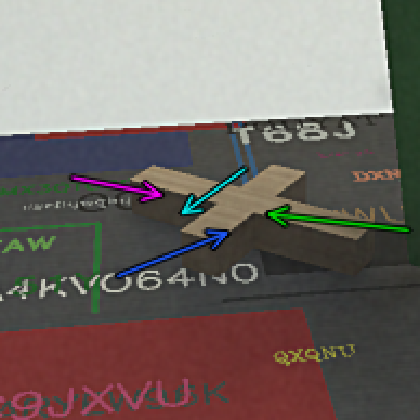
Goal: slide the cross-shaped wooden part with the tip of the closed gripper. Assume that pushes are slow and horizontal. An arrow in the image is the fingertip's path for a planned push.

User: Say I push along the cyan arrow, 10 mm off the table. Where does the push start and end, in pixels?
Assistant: From [244, 169] to [182, 213]

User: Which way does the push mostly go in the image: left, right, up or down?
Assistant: left

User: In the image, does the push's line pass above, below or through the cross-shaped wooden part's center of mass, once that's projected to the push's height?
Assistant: Above it

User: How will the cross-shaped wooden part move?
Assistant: It slides, and turns counterclockwise by about 30° (seen from above).
